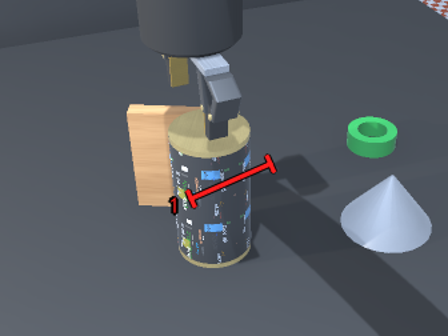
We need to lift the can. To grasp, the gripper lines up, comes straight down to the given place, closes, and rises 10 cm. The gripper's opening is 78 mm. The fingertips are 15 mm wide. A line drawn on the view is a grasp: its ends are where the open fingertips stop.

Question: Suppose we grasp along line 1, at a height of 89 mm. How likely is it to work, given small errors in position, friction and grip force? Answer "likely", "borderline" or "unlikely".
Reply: unlikely
